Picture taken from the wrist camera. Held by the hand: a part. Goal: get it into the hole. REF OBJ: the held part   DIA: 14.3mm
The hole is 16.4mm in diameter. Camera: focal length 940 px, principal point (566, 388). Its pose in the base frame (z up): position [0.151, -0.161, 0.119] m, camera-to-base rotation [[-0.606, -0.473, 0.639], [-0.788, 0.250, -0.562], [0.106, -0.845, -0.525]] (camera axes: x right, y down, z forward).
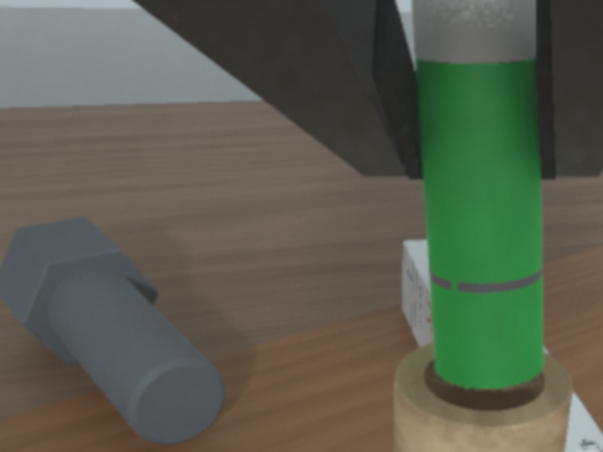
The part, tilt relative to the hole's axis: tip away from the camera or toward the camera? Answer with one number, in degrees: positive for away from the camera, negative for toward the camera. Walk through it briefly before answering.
If it were straight, the part would be seen about 59° from end-on
It's seen about 66° from end-on
Its back end leans 66 - 59 = 7° away from the camera, so its tip points toward the camera
Answer: -7

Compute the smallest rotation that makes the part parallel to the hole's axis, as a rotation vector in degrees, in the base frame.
[1, -9, 0]

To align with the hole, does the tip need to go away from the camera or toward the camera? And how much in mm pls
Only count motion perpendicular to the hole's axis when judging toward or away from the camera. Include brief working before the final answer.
Tip at (489, 367), hole at (484, 377)
Gap along the axis ≈ 2.4 mm
Pushed straight in, it lands at (488, 382)
Its miss has a component of 4.8 px toward the camera
Scale that way ≈ 3.89 px/mm
Offset = 4.8 / 3.89 = 1.2 mm
Answer: Away, 1.2 mm

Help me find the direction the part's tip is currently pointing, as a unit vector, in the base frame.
[-0.15, -0.02, -0.99]

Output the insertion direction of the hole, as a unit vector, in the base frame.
[0.00, 0.00, -1.00]

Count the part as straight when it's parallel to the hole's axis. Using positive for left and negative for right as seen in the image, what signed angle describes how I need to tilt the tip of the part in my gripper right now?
6°

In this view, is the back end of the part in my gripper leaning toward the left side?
Yes

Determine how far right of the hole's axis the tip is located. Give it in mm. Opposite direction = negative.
+0.6

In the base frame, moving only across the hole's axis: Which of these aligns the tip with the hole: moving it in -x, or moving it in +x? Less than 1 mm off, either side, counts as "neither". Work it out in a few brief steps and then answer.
Move right ≈ -0.6 mm, along [-0.58, -0.81, 0.00]
Move away from the camera ≈ 1.2 mm, along [0.81, -0.58, 0.00]
x: -0.6 × -0.58 + 1.2 × 0.81 = 1.3 mm
Answer: +x
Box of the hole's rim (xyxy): [423, 347, 544, 411]
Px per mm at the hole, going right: 7.4
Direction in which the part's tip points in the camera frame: [0.00, 0.90, 0.43]
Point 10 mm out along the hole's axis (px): (489, 312)
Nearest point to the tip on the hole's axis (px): (485, 362)
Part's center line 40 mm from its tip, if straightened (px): (512, 57)
